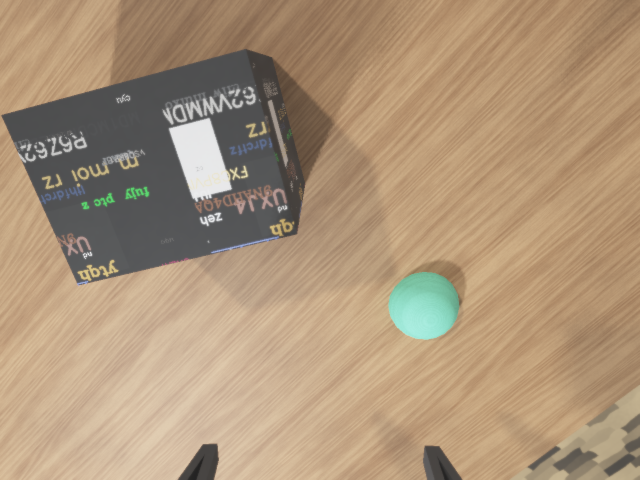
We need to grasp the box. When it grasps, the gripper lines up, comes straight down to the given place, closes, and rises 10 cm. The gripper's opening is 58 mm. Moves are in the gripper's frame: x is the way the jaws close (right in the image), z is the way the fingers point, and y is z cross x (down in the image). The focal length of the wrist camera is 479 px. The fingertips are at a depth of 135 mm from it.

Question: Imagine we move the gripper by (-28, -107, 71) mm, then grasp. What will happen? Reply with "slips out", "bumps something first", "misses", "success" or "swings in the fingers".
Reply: slips out

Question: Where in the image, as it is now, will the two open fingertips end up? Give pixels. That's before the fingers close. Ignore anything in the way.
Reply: (159, 54) and (325, 55)

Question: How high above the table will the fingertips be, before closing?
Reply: 24 mm

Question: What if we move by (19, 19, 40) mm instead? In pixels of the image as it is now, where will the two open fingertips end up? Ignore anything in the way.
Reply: (293, 412) and (448, 413)

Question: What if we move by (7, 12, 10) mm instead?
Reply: (250, 460) and (437, 461)
